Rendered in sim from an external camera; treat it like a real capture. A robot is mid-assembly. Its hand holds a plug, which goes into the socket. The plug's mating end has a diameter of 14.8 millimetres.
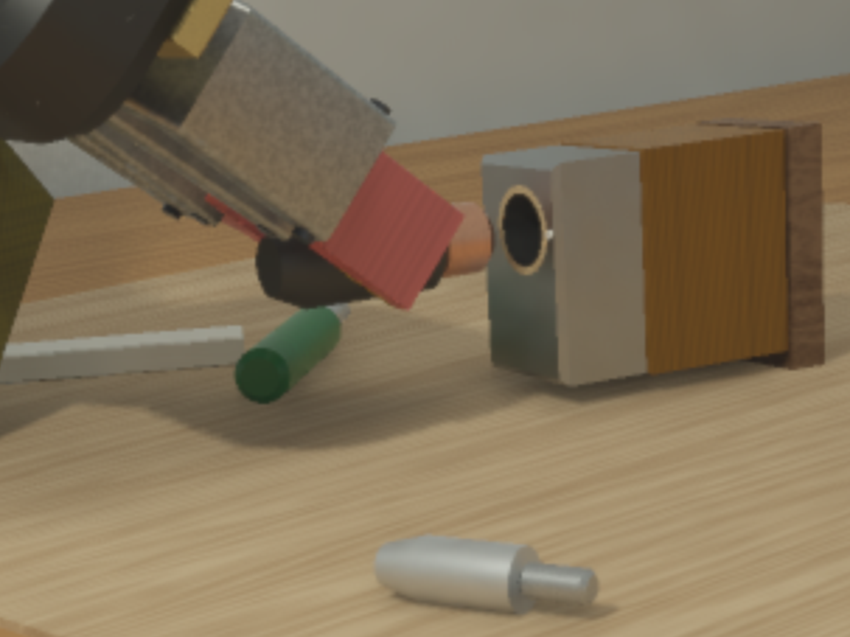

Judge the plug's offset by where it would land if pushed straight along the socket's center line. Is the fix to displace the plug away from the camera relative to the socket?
No
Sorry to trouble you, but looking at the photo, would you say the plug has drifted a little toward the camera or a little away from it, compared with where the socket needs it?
away
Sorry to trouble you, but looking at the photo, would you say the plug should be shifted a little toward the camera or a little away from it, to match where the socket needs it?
toward
